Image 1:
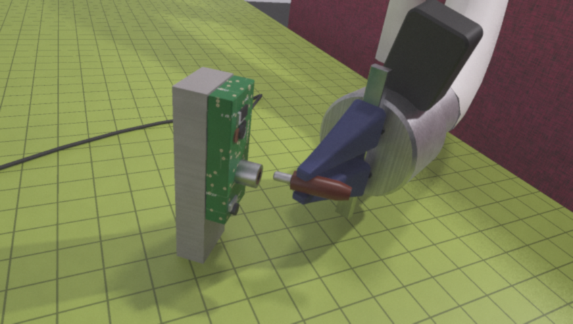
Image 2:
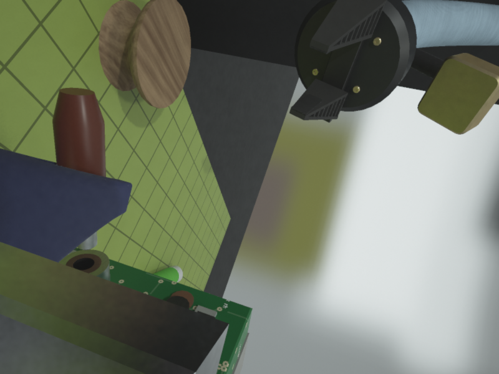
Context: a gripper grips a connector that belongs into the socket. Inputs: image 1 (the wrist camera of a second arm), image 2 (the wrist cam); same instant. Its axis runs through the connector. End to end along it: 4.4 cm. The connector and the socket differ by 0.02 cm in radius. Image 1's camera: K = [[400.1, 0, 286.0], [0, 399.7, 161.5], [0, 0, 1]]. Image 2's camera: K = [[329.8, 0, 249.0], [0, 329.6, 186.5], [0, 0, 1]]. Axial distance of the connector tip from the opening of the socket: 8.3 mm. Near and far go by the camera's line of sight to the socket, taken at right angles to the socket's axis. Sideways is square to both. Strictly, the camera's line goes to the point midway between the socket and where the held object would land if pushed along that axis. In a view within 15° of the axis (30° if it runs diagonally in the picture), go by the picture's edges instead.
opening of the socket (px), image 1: (259, 176)
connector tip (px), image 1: (273, 175)
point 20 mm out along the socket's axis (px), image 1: (292, 185)
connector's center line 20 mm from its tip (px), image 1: (308, 183)
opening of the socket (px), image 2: (83, 263)
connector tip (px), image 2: (87, 246)
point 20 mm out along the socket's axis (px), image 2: (78, 206)
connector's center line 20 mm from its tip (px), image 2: (83, 184)
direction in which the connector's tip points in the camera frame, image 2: [-0.16, 0.89, 0.43]
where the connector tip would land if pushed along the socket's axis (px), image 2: (88, 268)
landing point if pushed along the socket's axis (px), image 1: (260, 171)
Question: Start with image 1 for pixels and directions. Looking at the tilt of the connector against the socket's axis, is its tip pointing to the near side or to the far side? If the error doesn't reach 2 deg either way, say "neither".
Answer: neither
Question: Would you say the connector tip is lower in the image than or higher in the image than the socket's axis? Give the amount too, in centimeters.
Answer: 0.28 cm higher
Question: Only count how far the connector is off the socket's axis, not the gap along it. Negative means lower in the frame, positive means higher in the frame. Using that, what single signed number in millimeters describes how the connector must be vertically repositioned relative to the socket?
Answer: -2.8 mm
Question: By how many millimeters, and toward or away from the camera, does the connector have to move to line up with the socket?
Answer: 0.7 mm away from the camera.
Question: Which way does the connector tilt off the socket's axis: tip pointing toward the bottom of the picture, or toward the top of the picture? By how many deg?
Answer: 1 deg down
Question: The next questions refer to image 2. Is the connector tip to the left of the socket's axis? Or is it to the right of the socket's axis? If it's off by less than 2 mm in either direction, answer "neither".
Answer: neither
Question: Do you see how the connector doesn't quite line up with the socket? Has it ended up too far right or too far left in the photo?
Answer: It's ended up too far right.
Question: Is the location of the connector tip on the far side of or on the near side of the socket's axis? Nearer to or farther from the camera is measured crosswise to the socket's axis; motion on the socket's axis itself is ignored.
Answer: near side
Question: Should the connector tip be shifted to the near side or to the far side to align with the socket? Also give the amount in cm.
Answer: 0.26 cm to the far side
